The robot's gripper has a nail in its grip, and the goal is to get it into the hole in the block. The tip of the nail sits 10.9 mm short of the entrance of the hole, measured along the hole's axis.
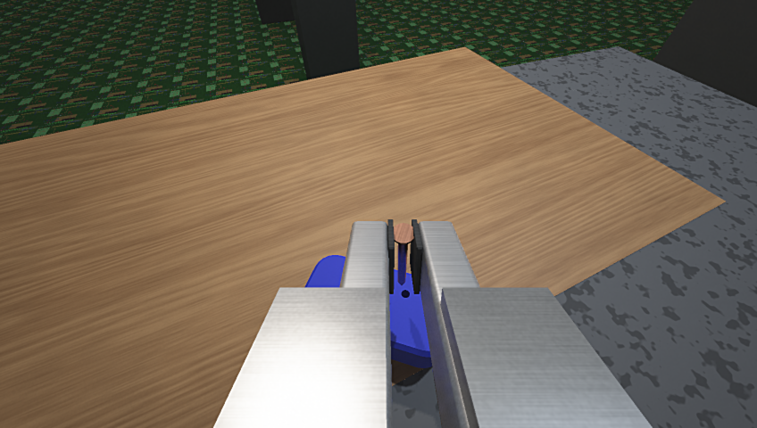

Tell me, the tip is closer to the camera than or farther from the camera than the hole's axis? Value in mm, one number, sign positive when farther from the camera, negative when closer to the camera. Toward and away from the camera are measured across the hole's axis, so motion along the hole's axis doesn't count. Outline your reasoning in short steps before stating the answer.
Tip at (401, 285), hole at (405, 293)
Gap along the axis ≈ 10.9 mm
Pushed straight in, it lands at (400, 295)
Its miss has a component of 2.7 px closer to the camera
Scale that way ≈ 2.0 px/mm
Offset = 2.7 / 2.0 = 1.4 mm
So: -1.4
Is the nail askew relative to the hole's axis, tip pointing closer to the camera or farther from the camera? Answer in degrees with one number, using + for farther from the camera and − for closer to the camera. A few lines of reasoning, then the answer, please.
Tip at (401, 285)
30 mm back along its center line: (402, 252)
If it were straight, that would be at (405, 246)
The difference has a component of 5.8 px closer to the camera
At about 2.35 px/mm, that's 5.8 / 2.35 = 2.5 mm
Its top leans asin(2.5 / 30) = 5° that way, so its tip points farther from the camera
So: 5
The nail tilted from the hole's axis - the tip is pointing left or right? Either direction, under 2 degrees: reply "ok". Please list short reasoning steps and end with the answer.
Tip at (401, 285)
30 mm back along its center line: (402, 252)
If it were straight, that would be at (405, 246)
The difference has a component of 1.7 px left
At about 2.81 px/mm, that's 1.7 / 2.81 = 0.6 mm
Its top leans asin(0.6 / 30) = 1° that way, so its tip points right
So: ok
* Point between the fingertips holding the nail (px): (401, 240)
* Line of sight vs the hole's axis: 25 degrees
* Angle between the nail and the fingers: 62 degrees
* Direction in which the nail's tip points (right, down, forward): [0.04, 0.58, 0.81]
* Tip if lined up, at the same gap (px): (406, 283)
